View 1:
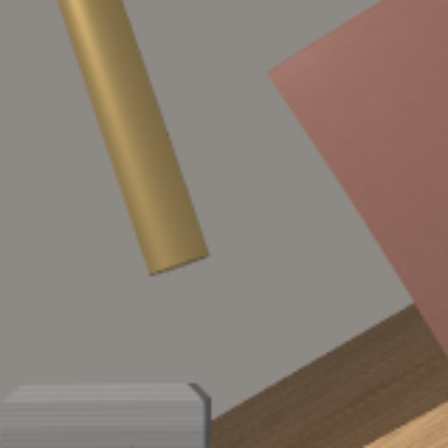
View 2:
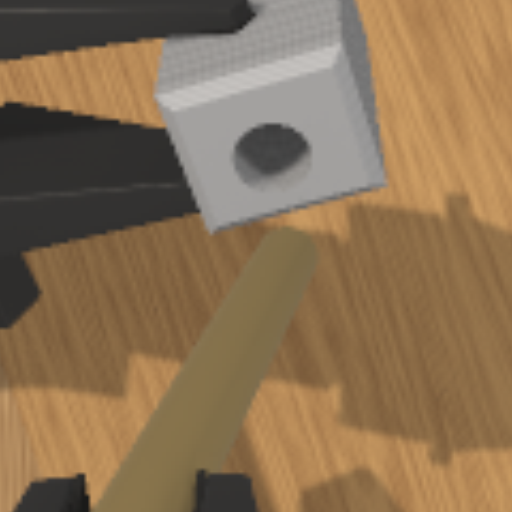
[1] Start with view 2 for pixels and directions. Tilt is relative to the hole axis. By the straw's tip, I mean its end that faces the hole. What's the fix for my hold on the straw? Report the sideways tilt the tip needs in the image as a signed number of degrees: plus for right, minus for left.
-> -9.4°
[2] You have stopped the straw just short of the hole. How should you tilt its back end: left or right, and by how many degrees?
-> Right, 9.4°
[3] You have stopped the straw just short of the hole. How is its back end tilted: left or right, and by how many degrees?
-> Left, 9.4°
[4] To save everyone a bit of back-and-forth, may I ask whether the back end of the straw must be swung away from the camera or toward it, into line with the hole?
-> Away
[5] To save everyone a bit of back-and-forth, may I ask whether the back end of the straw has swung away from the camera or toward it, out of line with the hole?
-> Toward
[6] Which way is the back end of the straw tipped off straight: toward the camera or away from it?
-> The back end is tipped toward the camera.
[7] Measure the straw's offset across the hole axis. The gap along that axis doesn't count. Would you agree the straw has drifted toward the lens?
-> No
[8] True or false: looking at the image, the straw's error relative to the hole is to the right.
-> True
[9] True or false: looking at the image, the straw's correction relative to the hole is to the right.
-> False
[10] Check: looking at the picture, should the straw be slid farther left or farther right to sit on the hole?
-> Farther left
